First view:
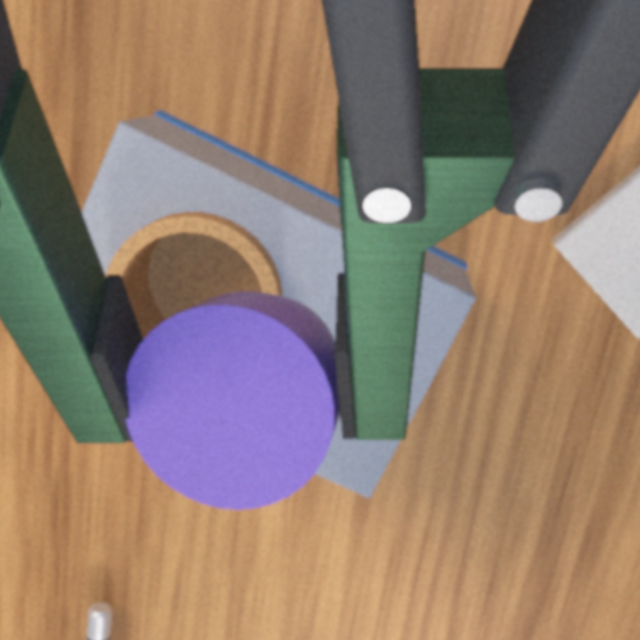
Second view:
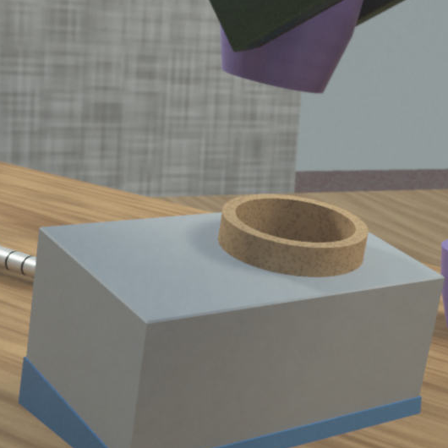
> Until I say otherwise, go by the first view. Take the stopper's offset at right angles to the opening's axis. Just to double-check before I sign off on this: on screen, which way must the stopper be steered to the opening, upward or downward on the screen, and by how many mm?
Upward, 1.3 mm
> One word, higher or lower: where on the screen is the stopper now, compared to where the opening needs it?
lower
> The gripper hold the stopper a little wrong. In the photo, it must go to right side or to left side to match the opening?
Left side
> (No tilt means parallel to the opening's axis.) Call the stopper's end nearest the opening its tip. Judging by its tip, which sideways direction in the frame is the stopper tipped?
Right
